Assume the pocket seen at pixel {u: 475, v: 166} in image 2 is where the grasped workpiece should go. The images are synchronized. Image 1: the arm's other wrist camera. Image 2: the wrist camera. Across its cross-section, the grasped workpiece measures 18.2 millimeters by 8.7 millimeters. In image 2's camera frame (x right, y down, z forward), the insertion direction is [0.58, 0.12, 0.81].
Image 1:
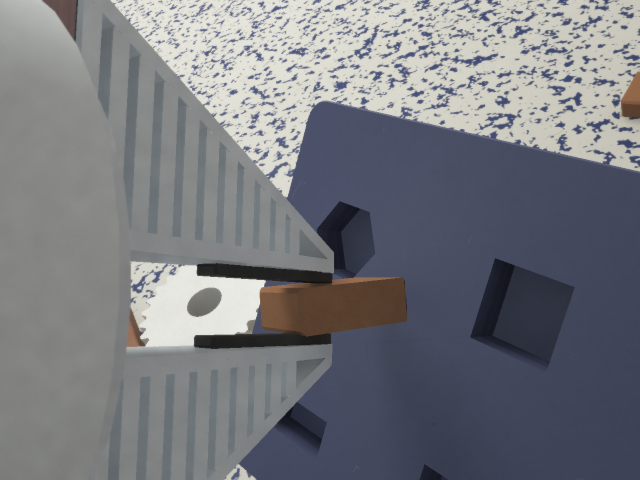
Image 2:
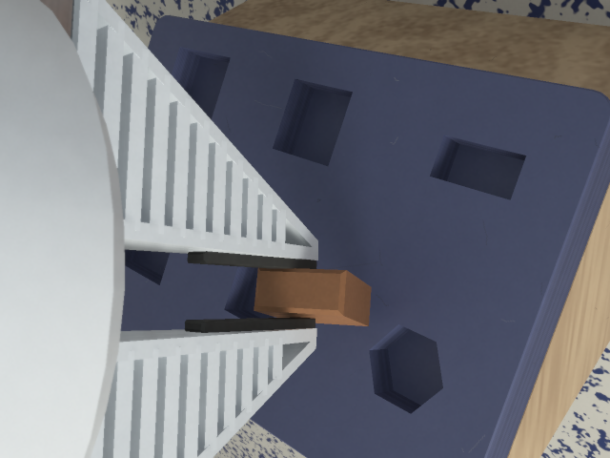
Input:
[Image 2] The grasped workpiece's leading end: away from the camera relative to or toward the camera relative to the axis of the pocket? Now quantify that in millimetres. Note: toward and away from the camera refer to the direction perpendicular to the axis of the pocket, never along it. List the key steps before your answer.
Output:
Image 2: leading end at [331, 305], pocket at [475, 166]
Image 1: leading end at [382, 297], pocket at [294, 421]
Let g be the gap along the axis, d the offset away from image 2's camera, and s the offset downward in image 2
s ≈ 36.6 mm
In image 2 it looks 12.4 mm out along the axis: 0.41 g + 0.87 d - 0.29 s = 12.4
In image 1 it looks -22.2 mm out along the axis: 0.72 g - 0.62 d - 0.32 s = -22.2
Solving: g = 5.8 mm, d = 23.7 mm
Answer: 23.7 mm away
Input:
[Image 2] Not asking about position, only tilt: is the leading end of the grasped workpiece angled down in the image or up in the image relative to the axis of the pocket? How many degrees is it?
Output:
10 degrees down
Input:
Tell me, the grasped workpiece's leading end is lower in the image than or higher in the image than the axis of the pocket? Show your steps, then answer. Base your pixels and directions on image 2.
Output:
Leading end at [331, 305], pocket at [475, 166]
Gap along the axis ≈ 6.0 mm
Pushed straight in, it lands at [345, 305]
Its miss has a component of 164.3 px down in the image
Scale that way ≈ 4.49 px/mm
Offset = 164.3 / 4.49 = 36.6 mm
Answer: lower
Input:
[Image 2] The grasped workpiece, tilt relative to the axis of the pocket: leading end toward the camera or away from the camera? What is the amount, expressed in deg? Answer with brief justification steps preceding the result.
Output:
Leading end at [331, 305]
20 mm back along its center line: [304, 293]
If it were straight, that would be at [277, 302]
The difference has a component of 21.6 px toward the camera
At about 4.05 px/mm, that's 21.6 / 4.05 = 5.3 mm
Its tail end leans asin(5.3 / 20) = 15° that way, so its leading end points away from the camera
Answer: 15 degrees away
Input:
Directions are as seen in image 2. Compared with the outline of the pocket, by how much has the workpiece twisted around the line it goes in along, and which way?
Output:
Anticlockwise, 20°.
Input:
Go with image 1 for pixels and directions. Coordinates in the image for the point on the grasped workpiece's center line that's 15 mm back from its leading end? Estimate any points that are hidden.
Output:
[320, 305]
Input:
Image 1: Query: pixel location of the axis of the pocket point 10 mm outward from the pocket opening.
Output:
[264, 427]
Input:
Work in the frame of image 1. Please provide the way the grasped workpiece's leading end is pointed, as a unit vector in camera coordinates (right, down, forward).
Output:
[0.87, -0.06, 0.50]
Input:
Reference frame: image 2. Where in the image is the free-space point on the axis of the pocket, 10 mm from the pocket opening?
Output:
[457, 156]
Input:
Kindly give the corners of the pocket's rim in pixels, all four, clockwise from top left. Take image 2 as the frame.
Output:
[443, 135], [526, 155], [510, 200], [429, 176]
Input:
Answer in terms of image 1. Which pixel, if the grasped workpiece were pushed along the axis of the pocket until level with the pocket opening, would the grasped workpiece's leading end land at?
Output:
[399, 298]
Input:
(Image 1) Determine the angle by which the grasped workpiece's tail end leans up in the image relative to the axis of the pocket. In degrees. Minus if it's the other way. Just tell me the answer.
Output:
-4
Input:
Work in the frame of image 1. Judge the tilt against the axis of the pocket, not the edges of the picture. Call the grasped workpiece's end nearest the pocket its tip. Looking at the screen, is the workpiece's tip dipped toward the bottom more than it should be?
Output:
No
